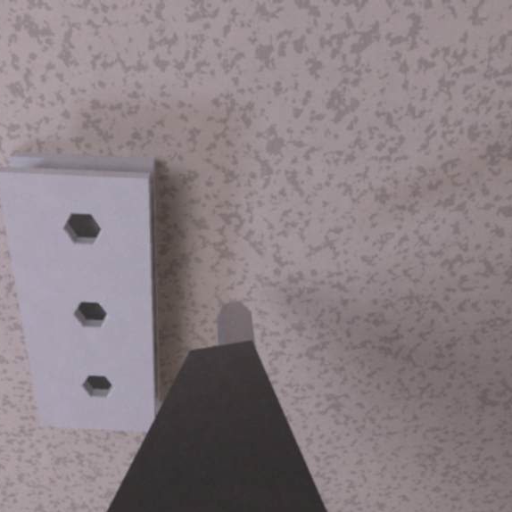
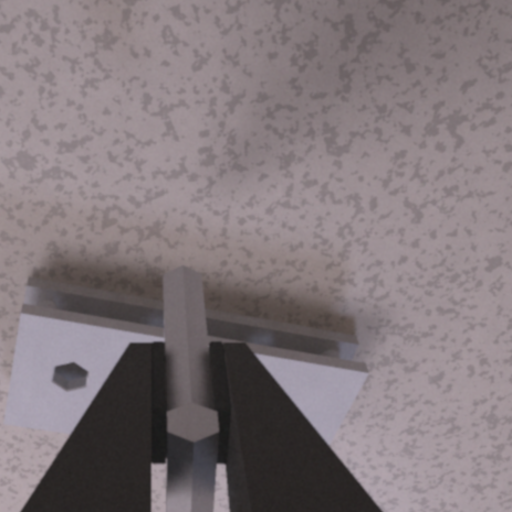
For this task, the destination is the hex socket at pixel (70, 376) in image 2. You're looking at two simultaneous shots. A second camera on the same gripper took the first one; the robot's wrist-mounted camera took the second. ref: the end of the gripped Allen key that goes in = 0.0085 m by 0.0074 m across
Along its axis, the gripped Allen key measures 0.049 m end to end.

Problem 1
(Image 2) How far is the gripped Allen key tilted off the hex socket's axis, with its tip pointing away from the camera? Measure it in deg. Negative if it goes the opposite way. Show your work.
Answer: If it were straight, the gripped Allen key would be seen about 36° from end-on
It's seen about 32° from end-on
Its rear end leans 36 - 32 = 4° towards the camera, so its tip points away from the camera
So: 4
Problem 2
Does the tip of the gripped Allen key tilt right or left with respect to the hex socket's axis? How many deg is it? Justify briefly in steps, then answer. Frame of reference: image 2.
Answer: Tip at (182, 282)
30 mm back along its center line: (187, 379)
If it were straight, that would be at (188, 386)
The difference has a component of 1.5 px left
At about 6.02 px/mm, that's 1.5 / 6.02 = 0.2 mm
Its rear end leans asin(0.2 / 30) = 0° that way
So: 0°
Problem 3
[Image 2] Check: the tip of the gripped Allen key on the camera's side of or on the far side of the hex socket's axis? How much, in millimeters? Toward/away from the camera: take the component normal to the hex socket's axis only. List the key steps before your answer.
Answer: Image 2: tip at (182, 282), hex socket at (70, 376)
Image 1: tip at (234, 314), hex socket at (82, 229)
Let g be the gap along the axis, d the offset away from image 2's camera, and s the offset to the right in image 2
s ≈ 22.9 mm
In image 2 it looks -20.9 mm out along the axis: 0.68 g + 0.73 d - 0.07 s = -20.9
In image 1 it looks 41.2 mm across the axis (right is positive): -0.81 d + 0.59 s = 41.2
Solving: g = 8.3 mm, d = -34.2 mm
So: 34.2 mm to the camera's side
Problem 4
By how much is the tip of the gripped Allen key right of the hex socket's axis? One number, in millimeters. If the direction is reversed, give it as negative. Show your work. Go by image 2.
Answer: Tip at (182, 282), hex socket at (70, 376)
Gap along the axis ≈ 8.3 mm
Pushed straight in, it lands at (180, 258)
Its miss has a component of 104.8 px right
Scale that way ≈ 4.57 px/mm
Offset = 104.8 / 4.57 = 22.9 mm
So: 22.9
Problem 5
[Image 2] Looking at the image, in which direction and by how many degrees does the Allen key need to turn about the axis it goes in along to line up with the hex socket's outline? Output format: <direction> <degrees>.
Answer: clockwise 13
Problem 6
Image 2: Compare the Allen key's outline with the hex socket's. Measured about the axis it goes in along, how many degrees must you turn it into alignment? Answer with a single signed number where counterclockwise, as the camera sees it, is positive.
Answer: -13 degrees
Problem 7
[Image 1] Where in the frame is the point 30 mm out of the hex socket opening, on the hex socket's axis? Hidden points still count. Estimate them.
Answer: (52, 295)
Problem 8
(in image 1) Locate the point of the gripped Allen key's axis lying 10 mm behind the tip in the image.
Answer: (235, 337)
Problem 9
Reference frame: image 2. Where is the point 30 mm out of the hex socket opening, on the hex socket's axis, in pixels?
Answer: (59, 477)
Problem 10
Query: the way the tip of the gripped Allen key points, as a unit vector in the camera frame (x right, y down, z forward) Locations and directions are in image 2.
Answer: [0.00, -0.58, 0.81]
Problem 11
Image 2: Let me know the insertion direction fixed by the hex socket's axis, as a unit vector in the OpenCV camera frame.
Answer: [-0.01, -0.62, 0.78]
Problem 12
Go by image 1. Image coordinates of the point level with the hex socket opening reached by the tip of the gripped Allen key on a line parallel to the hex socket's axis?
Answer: (234, 296)
